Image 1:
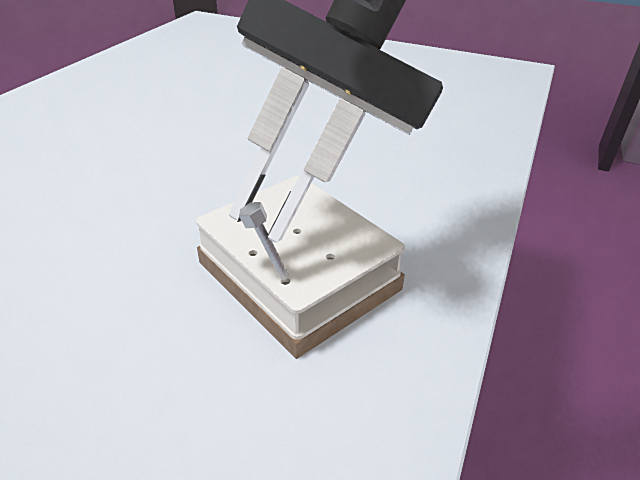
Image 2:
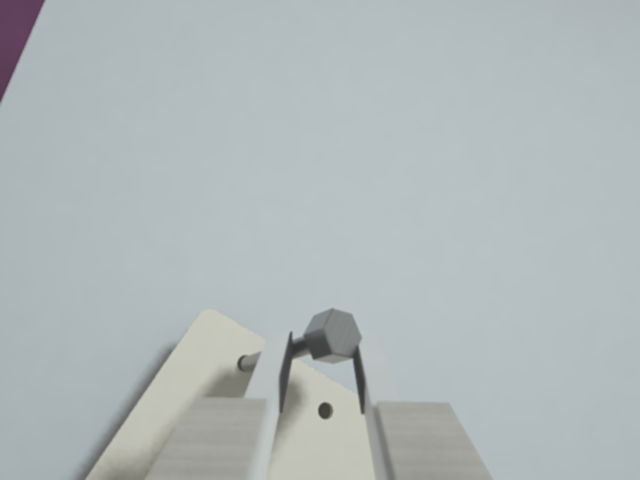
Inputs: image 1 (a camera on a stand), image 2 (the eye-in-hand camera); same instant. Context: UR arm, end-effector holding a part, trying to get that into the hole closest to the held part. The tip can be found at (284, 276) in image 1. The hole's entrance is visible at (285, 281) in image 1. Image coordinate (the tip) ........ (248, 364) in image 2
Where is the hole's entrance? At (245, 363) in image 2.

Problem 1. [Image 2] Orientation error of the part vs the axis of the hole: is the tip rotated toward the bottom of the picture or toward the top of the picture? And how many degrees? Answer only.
Down, 4°

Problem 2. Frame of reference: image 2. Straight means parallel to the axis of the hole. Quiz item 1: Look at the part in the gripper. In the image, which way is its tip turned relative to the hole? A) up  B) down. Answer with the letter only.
B

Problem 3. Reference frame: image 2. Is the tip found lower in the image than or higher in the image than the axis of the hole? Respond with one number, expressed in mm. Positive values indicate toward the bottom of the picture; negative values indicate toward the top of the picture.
0.9

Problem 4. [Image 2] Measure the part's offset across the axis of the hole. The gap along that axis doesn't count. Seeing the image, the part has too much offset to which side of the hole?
The right

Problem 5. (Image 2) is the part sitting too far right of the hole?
yes
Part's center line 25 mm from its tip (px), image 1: (271, 251)
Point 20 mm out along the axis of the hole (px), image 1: (284, 261)
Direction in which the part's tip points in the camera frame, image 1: [0.34, 0.78, 0.53]
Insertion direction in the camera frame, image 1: [-0.02, 0.78, 0.63]
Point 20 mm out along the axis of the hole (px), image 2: (252, 357)
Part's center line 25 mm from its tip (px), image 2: (279, 353)
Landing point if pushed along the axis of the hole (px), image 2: (247, 365)
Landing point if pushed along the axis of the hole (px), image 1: (284, 280)

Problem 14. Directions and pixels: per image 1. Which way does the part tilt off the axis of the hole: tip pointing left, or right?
Right
